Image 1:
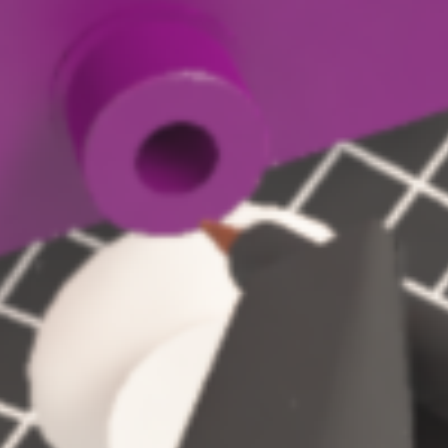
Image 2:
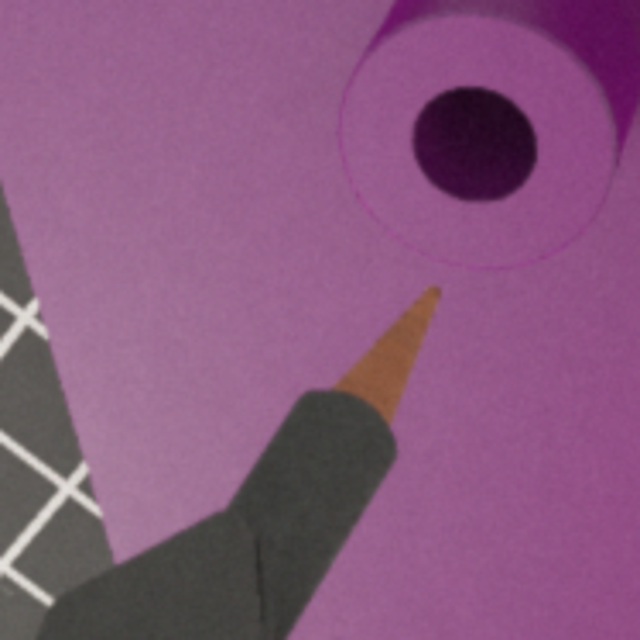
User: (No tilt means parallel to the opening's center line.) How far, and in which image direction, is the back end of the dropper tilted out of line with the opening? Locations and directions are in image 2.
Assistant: 7° to the left
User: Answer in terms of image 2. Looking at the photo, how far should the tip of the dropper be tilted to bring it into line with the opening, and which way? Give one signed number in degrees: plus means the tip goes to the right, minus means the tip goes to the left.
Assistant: -7°
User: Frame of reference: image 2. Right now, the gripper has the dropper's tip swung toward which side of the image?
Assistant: Right
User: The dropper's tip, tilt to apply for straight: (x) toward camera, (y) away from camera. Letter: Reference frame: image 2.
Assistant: y
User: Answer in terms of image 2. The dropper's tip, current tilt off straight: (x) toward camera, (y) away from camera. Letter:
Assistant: x
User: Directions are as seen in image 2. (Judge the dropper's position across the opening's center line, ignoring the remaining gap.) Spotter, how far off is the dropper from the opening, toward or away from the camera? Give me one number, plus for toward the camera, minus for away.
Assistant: -2.3 mm
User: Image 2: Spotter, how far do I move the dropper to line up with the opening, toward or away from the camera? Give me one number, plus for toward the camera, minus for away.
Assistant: +2.3 mm
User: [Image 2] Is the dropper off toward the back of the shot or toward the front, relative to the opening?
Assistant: Toward the back
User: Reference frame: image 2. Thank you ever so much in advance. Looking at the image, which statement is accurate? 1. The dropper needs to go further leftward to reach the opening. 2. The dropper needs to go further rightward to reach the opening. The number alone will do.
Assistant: 1
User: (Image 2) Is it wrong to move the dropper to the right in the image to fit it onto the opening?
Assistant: Yes
